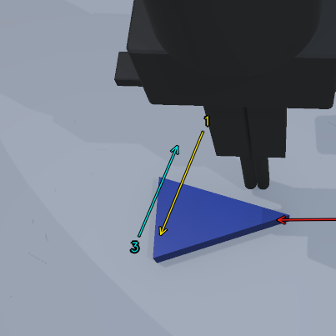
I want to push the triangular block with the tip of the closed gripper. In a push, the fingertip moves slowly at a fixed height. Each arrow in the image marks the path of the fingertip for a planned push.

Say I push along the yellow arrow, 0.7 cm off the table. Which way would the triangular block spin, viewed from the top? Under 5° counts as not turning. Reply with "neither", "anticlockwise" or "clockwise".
anticlockwise
